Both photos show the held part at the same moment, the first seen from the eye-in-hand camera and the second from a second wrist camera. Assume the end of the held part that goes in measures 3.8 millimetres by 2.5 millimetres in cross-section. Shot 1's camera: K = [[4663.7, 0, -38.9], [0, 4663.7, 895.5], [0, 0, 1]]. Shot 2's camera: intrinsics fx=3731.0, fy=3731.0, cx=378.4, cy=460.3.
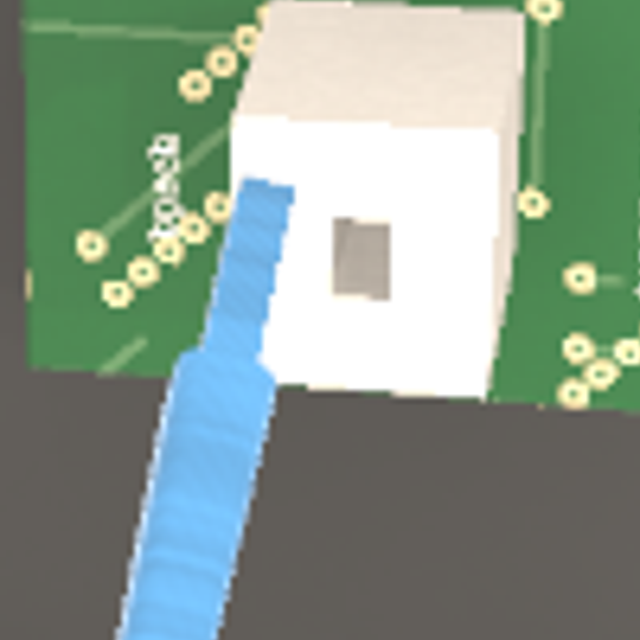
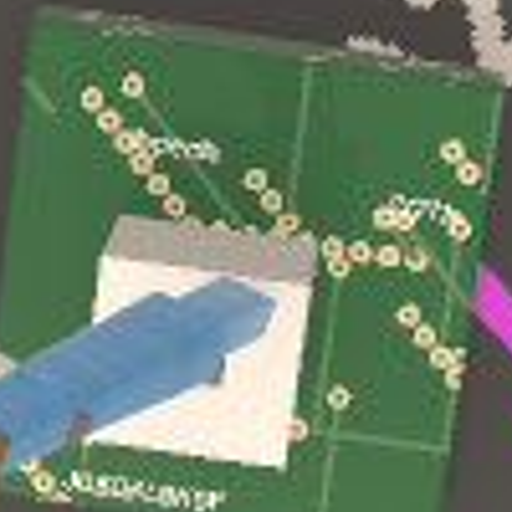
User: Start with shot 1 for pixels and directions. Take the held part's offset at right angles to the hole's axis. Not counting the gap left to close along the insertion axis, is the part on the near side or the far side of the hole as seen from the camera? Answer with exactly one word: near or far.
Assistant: near

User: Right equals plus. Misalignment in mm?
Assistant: -5.0 mm

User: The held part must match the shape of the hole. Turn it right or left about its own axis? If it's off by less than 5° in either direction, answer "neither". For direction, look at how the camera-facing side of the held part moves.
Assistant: Left

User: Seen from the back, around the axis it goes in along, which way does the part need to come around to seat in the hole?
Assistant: Counterclockwise

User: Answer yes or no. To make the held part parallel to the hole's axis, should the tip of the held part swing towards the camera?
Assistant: No
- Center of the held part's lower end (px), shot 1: (260,209)
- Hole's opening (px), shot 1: (360,259)
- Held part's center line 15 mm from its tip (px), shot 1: (210,437)
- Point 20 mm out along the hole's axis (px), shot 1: (305,466)
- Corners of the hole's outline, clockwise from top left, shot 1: (332,217), (391,221), (388,300), (330,296)
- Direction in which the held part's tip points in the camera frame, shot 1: [0.18, -0.75, 0.63]
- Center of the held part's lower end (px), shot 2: (244,305)
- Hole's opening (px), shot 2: (193,362)
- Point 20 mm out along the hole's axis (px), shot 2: (169,441)
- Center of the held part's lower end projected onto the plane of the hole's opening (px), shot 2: (246,300)
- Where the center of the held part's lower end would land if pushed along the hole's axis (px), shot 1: (264,197)

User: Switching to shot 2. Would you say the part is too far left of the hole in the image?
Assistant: No
